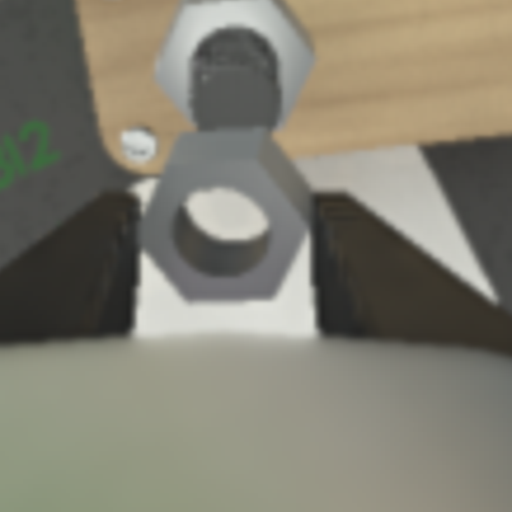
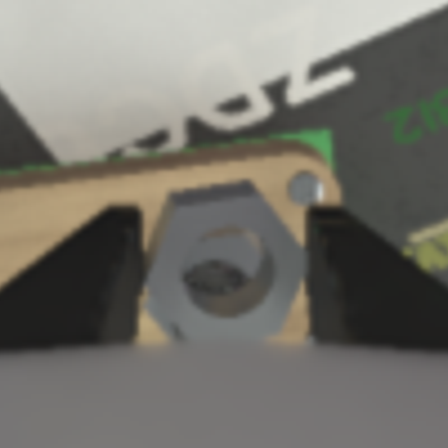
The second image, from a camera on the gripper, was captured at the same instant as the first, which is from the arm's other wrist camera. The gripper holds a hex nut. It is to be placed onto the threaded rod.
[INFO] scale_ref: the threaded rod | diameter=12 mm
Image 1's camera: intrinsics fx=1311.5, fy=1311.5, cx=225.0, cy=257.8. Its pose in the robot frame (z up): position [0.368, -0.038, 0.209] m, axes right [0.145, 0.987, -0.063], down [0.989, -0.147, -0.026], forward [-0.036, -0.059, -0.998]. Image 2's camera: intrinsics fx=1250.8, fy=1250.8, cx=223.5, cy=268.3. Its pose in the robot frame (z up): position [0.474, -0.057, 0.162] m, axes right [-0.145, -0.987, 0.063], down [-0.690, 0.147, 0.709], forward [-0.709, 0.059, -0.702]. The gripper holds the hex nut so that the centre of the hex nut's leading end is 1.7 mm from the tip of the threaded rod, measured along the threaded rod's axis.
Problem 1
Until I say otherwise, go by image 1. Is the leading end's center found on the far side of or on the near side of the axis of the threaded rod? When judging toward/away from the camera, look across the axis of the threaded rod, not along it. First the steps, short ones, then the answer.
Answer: Image 1: leading end at x=231, y=198, threaded rod at x=235, y=108
Image 2: leading end at x=217, y=252, threaded rod at x=215, y=329
Let g be the gap along the axis, d the offset away from image 1's camera, and s the offset to the right in image 1
s ≈ -0.6 mm
In image 1 it looks 11.4 mm out along the axis: 0.37 g + 0.93 d = 11.4
In image 2 it looks -10.5 mm out along the axis: 0.32 g - 0.95 d + 0.04 s = -10.5
Solving: g = 1.7 mm, d = 11.6 mm
=> far side
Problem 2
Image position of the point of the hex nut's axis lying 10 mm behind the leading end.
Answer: x=220, y=233
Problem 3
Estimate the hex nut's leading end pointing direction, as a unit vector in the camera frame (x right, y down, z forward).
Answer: [0.14, -0.47, 0.87]
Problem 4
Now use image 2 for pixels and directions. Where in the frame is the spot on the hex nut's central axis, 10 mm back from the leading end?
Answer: x=228, y=272
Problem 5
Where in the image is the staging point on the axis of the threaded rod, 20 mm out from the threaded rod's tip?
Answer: x=214, y=380
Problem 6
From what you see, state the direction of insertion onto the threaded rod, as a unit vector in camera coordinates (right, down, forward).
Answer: [0.00, -0.27, 0.96]
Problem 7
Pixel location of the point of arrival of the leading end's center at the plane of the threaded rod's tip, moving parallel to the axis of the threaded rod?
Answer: x=218, y=249
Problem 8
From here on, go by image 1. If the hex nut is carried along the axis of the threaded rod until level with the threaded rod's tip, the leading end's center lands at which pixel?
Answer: x=231, y=192
